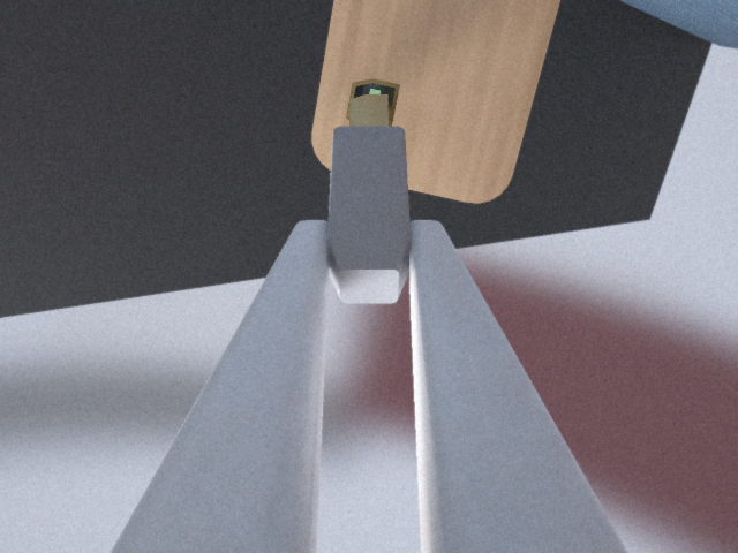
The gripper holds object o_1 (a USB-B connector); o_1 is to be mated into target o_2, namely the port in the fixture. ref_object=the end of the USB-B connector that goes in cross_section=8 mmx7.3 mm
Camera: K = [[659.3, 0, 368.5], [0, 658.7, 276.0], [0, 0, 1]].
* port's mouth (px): (372, 105)
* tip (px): (369, 110)
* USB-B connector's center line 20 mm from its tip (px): (369, 180)
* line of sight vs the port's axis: 8°
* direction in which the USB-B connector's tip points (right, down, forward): [0.00, -0.79, 0.62]
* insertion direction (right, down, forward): [0.13, -0.31, 0.94]
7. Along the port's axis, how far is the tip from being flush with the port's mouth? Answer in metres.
Can't tell exactly when looking along the axis: about 0.0000 to 0.0150 m. A look from the side would help.
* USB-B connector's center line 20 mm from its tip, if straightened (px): (353, 119)
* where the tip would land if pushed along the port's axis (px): (372, 108)
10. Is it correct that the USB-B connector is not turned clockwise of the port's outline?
Yes
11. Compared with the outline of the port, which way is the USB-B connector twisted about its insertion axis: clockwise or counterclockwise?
It's twisted counterclockwise.
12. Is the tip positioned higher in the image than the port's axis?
no
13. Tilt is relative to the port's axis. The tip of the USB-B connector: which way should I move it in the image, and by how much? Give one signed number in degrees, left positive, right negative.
-6°
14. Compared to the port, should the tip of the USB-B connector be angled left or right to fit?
Right.
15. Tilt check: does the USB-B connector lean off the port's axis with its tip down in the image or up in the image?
up
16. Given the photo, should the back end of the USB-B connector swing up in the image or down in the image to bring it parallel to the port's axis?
up
